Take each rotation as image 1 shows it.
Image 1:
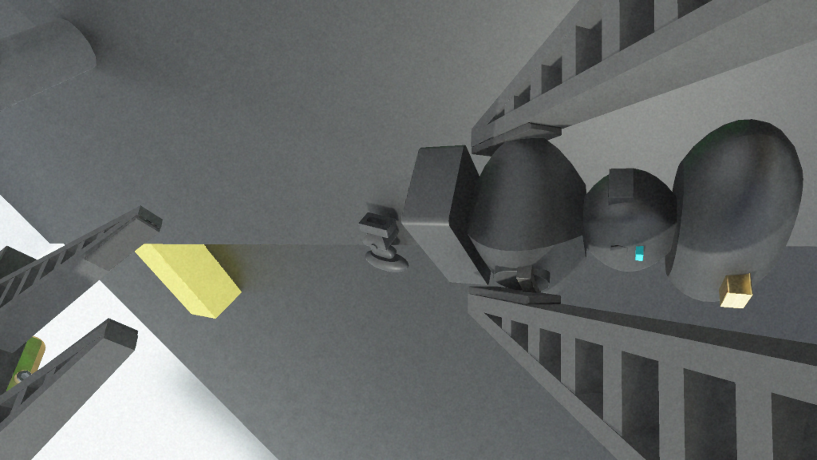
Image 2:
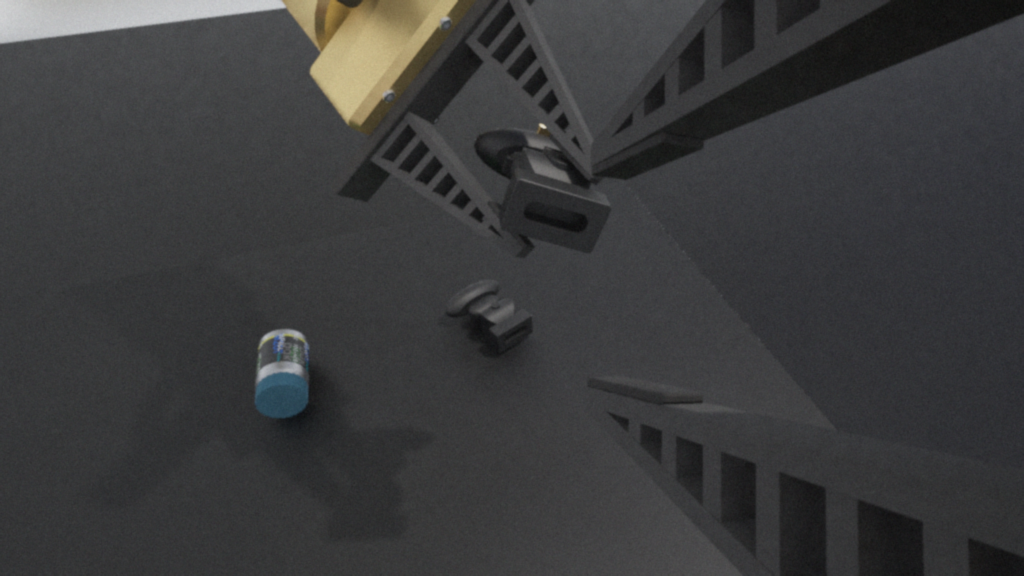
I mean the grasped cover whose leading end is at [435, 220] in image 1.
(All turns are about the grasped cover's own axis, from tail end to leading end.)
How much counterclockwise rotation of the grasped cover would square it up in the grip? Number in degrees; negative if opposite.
24
